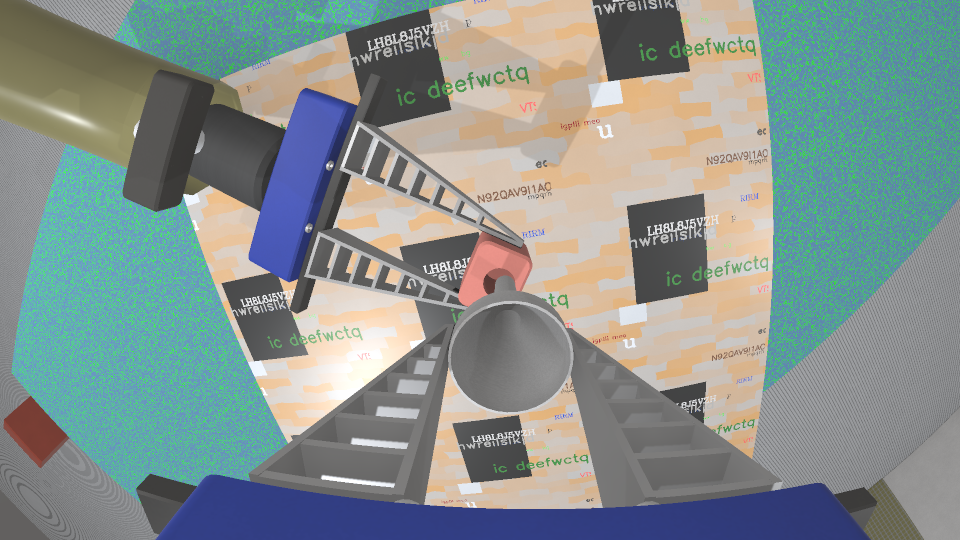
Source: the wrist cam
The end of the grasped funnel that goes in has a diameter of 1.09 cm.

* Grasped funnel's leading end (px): [505, 285]
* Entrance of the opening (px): [499, 283]
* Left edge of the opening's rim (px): [483, 284]
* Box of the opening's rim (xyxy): [483, 268, 515, 299]
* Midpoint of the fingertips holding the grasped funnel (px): [508, 332]
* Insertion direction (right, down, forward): [0.03, -0.24, 0.97]
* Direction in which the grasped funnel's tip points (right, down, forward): [0.03, -0.24, 0.97]
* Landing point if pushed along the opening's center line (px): [504, 282]
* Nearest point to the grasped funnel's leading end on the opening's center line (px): [499, 286]
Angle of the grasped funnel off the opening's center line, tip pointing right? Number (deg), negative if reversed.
0
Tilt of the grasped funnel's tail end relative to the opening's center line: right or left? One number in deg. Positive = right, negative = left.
0
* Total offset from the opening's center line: 2.6 mm
